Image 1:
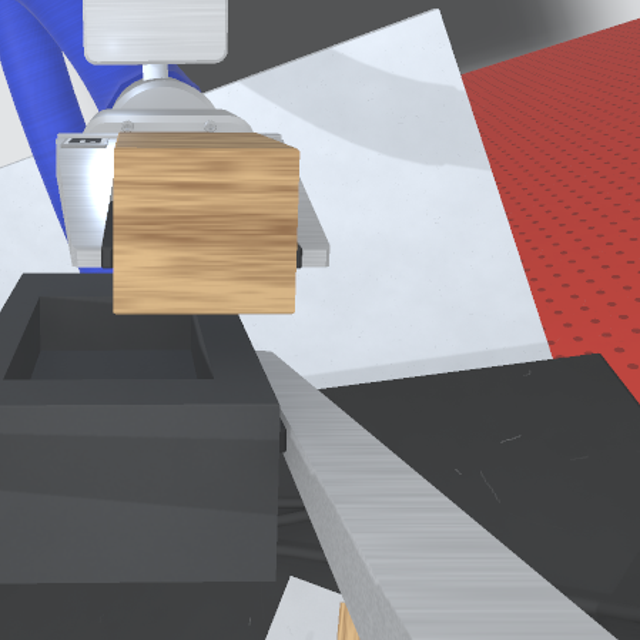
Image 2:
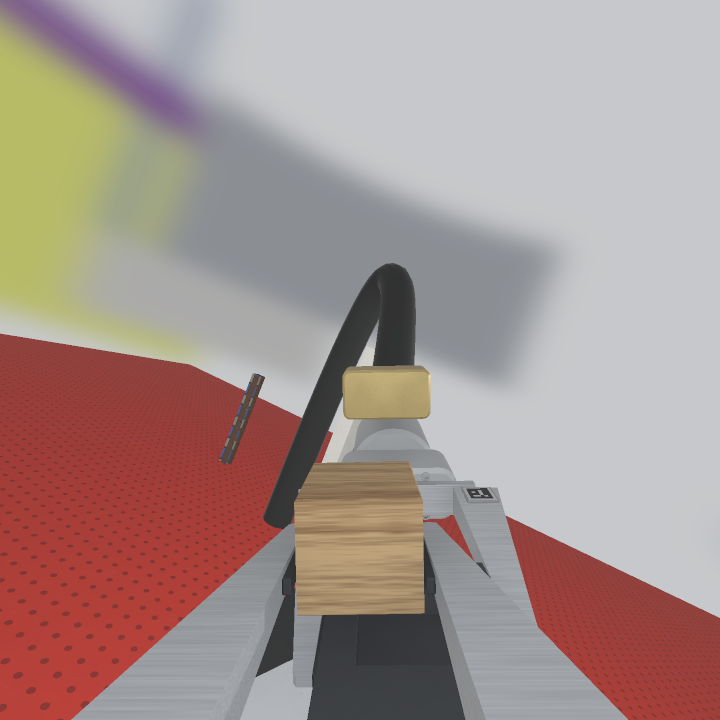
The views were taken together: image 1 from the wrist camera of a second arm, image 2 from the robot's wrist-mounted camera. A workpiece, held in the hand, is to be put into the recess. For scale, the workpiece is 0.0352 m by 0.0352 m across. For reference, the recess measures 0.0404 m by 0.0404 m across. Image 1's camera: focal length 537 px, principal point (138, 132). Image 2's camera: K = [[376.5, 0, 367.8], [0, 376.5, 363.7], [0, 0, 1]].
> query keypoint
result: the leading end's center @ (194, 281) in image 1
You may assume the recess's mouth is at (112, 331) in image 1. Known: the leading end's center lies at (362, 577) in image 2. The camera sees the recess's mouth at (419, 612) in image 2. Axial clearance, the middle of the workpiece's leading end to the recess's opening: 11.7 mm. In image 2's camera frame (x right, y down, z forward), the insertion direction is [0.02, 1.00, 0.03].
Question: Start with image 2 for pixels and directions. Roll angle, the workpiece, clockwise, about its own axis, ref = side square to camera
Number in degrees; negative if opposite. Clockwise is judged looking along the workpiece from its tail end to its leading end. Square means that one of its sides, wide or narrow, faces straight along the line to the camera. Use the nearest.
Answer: 2.0
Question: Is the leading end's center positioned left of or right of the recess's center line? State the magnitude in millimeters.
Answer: 18 mm left
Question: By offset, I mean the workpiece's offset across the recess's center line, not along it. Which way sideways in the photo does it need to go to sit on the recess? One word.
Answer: right
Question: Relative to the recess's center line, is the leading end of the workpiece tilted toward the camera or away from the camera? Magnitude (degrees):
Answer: 0.0°
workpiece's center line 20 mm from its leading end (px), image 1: (195, 194)
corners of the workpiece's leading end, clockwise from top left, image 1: (120, 257), (252, 257), (291, 314), (115, 314)
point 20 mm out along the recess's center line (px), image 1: (112, 245)
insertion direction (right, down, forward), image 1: [0.00, 1.00, 0.09]
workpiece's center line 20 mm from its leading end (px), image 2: (360, 516)
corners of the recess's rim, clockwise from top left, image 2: (359, 576), (466, 574), (505, 664), (354, 665)
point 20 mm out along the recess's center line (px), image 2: (419, 552)
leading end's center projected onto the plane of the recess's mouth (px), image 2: (362, 612)
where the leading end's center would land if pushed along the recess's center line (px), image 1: (193, 331)
